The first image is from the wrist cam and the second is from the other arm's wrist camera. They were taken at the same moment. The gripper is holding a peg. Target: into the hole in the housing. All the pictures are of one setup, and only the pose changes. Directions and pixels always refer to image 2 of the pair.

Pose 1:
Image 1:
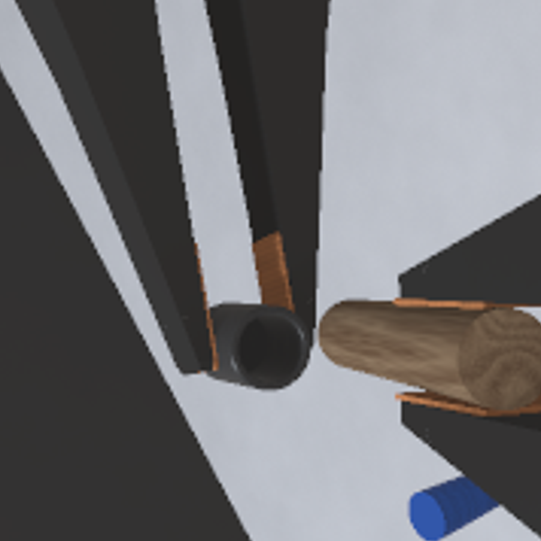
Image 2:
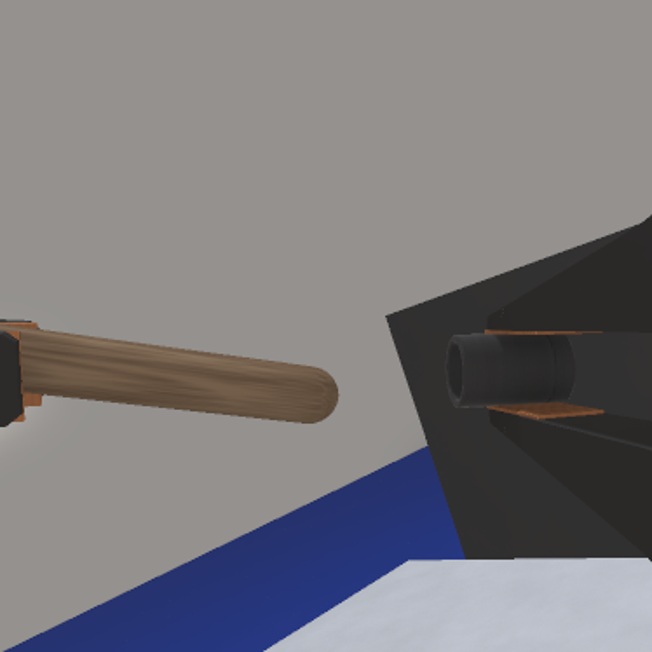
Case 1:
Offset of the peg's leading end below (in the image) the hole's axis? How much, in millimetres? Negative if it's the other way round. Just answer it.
4

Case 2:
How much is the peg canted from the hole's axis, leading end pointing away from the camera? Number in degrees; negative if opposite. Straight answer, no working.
3

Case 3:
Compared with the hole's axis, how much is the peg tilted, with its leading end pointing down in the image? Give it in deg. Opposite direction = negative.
10

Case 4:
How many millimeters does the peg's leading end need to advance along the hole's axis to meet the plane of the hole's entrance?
24 mm

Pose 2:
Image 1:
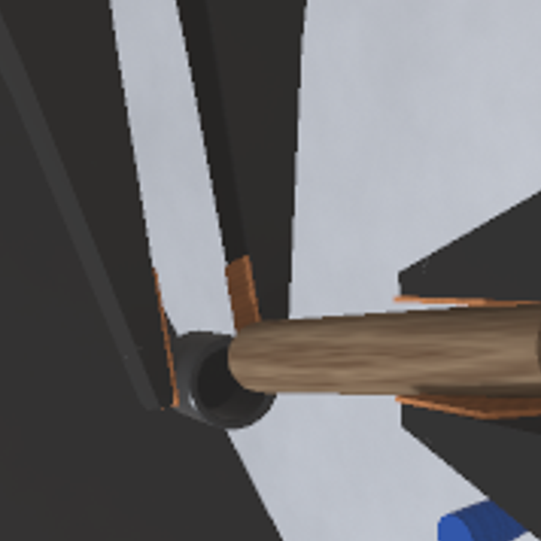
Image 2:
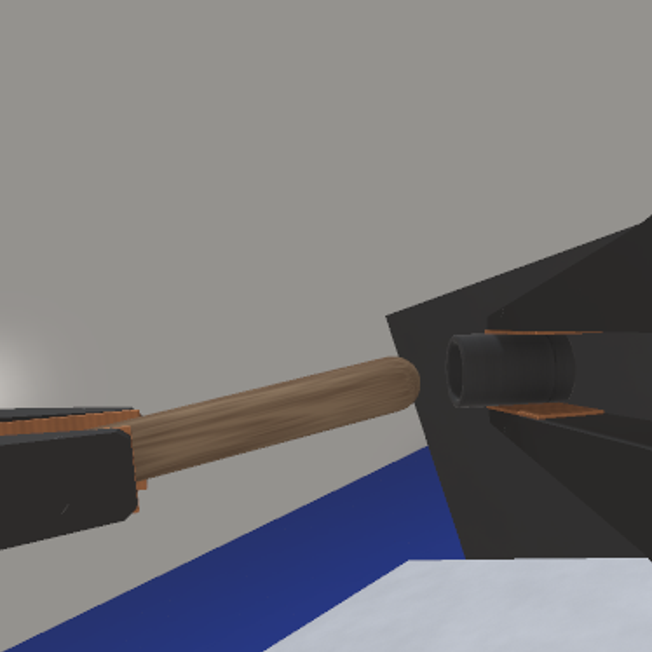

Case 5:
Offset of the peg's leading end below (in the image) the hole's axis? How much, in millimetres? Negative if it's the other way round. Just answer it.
1

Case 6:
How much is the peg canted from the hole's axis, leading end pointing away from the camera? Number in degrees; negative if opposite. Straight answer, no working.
1

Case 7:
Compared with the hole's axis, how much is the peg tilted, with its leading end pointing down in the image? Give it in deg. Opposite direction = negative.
-12

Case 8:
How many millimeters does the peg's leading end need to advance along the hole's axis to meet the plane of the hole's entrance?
9 mm
